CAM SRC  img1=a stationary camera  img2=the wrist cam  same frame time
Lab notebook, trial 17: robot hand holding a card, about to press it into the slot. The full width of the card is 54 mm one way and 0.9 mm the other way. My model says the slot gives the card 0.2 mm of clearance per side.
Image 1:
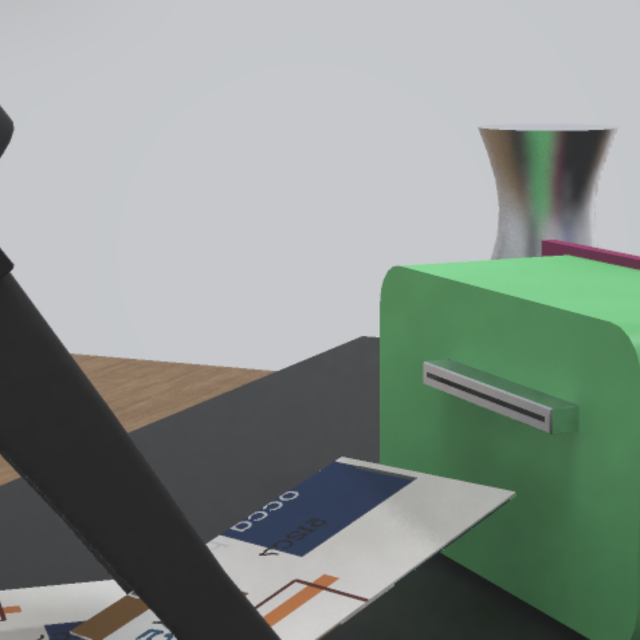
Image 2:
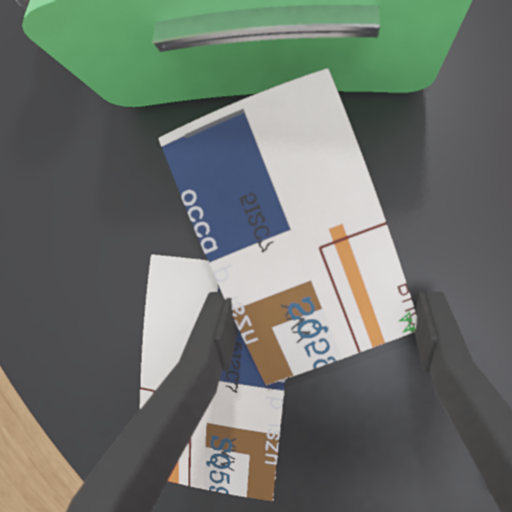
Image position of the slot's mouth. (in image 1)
x=482, y=395
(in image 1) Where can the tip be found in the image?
x=425, y=474
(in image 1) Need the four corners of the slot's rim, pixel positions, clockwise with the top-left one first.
x=428, y=372, x=542, y=415, x=542, y=421, x=428, y=377
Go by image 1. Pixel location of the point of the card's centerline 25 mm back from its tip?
x=353, y=523
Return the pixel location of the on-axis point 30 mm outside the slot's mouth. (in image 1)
x=363, y=407
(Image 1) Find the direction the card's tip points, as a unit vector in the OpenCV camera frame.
[0.68, -0.36, 0.64]
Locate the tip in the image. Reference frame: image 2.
x=240, y=100
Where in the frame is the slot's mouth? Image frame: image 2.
x=262, y=34
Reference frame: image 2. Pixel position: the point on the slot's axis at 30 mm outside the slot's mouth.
x=256, y=138
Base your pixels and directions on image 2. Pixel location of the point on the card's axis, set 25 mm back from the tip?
x=270, y=177
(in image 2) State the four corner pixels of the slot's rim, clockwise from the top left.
x=165, y=44, x=366, y=30, x=366, y=33, x=167, y=47
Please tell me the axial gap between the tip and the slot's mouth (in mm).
10 mm
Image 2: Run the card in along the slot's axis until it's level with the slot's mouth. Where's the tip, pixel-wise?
x=242, y=73
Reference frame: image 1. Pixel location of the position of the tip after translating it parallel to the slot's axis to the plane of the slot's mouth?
x=462, y=470
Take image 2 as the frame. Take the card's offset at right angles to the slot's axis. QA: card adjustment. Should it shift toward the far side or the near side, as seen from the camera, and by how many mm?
Near side, 21 mm
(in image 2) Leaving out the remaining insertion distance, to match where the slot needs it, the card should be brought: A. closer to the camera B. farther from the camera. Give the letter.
A
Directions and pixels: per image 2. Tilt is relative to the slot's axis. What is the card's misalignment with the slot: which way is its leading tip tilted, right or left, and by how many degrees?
Left, 23 degrees
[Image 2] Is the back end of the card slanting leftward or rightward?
It slants rightward.
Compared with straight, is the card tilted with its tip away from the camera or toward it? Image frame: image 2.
It's tilted with its tip toward the camera.
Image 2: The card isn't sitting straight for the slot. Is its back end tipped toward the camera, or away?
Away
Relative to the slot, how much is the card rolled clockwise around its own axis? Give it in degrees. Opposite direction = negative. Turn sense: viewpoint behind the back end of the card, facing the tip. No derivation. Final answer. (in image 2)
1
